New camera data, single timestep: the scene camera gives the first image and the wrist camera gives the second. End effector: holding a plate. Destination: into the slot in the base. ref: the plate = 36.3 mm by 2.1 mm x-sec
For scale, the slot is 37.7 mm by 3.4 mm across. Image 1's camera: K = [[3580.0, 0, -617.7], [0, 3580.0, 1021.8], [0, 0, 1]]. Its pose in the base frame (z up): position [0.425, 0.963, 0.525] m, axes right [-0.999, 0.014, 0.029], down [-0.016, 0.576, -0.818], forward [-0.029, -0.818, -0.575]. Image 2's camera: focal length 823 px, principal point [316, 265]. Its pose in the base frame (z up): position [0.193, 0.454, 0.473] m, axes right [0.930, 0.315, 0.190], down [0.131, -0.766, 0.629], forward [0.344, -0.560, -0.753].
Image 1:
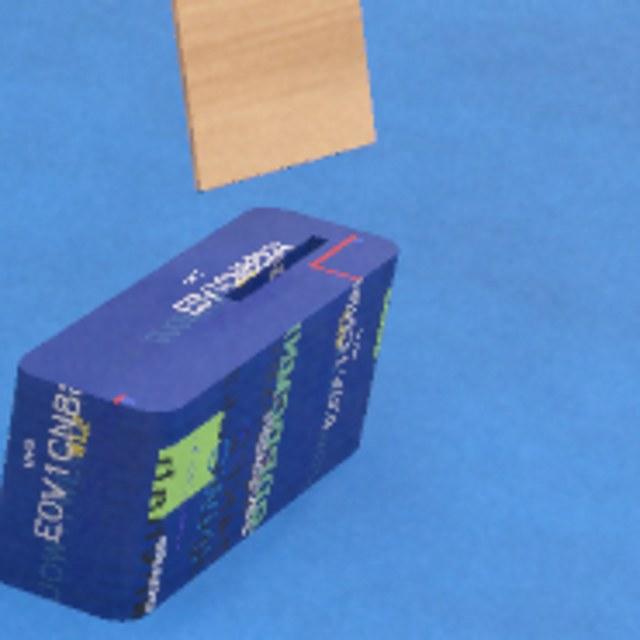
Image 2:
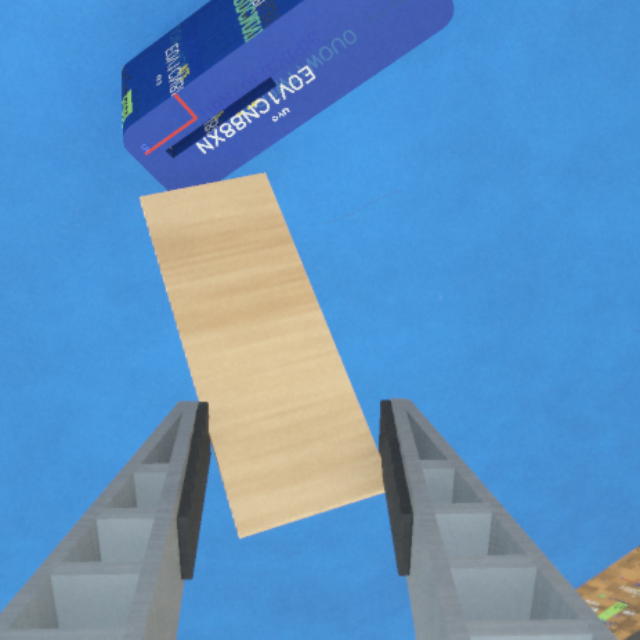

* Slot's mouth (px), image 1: [277, 268]
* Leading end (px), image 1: [286, 166]
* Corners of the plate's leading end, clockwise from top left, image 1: [195, 191], [370, 141], [375, 142], [201, 192]
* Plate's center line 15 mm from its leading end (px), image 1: [276, 86]
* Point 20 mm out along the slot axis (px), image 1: [296, 164]
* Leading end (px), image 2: [203, 186]
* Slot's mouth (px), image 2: [220, 118]
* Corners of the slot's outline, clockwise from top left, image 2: [165, 150], [270, 76], [277, 85], [172, 158]
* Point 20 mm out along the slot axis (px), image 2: [228, 155]
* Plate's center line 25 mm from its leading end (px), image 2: [228, 256]
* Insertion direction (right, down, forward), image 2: [-0.19, -0.63, 0.75]
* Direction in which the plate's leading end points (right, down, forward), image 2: [-0.33, -0.80, 0.51]
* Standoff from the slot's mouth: 14 mm
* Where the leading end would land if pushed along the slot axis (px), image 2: [199, 160]
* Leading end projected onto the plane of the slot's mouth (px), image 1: [273, 236]
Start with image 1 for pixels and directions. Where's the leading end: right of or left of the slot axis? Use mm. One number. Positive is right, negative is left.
-2
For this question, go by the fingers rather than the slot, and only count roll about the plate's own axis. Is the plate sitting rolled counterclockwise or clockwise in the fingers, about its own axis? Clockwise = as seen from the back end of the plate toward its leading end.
Clockwise
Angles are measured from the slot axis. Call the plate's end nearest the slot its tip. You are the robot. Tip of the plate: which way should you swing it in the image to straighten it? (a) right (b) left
b
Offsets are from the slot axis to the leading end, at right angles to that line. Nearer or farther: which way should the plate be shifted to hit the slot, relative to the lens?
Nearer
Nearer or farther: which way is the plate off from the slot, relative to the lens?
Farther
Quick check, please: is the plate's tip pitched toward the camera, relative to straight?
Yes
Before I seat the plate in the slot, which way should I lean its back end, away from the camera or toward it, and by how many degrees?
Toward the camera, by 8.8 degrees.
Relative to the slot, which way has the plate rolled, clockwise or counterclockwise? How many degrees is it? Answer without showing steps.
35.0° clockwise
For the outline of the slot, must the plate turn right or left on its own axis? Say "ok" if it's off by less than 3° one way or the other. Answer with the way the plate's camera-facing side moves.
Right
